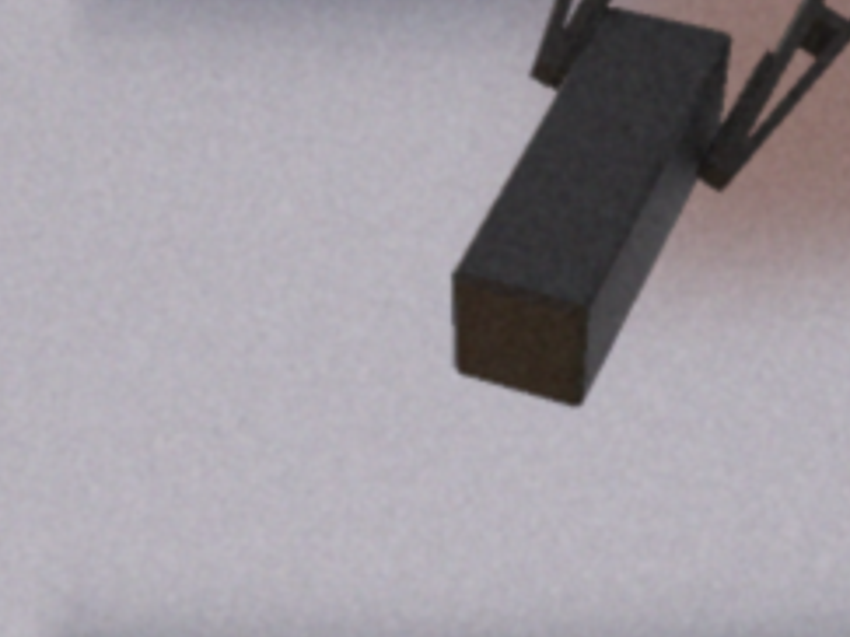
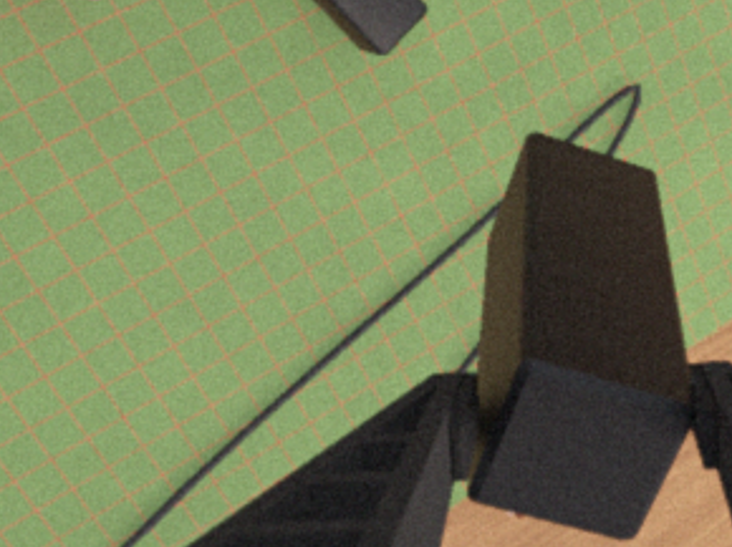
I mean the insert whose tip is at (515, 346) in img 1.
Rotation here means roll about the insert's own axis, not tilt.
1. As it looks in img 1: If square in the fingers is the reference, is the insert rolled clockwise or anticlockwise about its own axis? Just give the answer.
anticlockwise

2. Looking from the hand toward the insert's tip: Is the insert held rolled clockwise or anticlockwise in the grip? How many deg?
22° clockwise

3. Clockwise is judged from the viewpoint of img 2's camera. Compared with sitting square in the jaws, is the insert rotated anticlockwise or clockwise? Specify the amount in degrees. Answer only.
22° clockwise

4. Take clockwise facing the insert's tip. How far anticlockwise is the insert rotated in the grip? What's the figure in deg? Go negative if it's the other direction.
22
